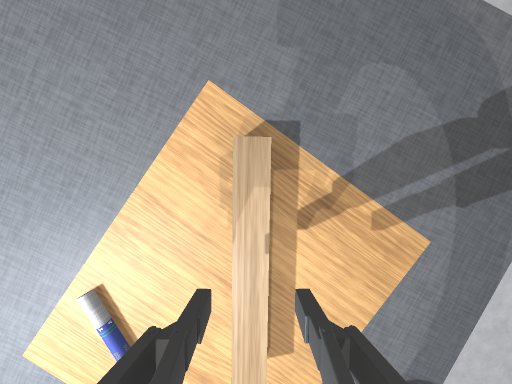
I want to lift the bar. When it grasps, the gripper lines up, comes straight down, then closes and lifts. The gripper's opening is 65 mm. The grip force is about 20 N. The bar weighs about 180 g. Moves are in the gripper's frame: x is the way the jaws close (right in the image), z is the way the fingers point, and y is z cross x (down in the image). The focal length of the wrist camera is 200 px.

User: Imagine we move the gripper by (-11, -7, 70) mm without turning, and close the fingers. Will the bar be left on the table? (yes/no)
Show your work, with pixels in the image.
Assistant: Open fingertips: (214, 256) and (272, 256)
Their height above the table: 10 mm
Way in: clear.
The fingers overlap it by 21 mm from their tips.
Width at the pads: 37 mm
Once gripped, the pads press on it head-on.
Weight: about 180 g
Center of mass: (250, 259), 2 mm horizontally from the middle of where it's gripped
The pads can hold that.
Answer: no

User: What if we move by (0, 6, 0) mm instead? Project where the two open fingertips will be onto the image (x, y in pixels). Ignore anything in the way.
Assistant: (211, 307) and (294, 307)

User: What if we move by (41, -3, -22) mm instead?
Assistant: (265, 316) and (362, 315)
